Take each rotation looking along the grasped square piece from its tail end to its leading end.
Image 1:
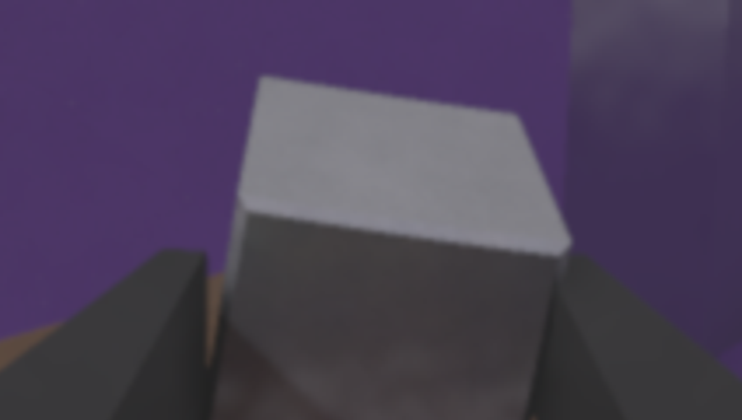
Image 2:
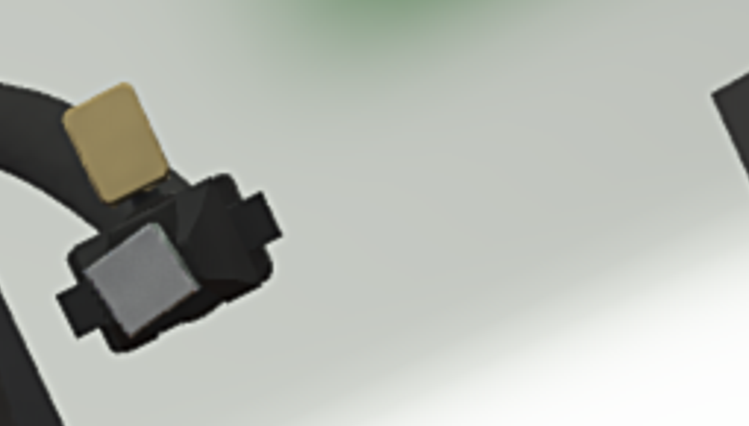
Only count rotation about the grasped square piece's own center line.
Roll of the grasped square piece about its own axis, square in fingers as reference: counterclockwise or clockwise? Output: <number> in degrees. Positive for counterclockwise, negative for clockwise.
-8.9
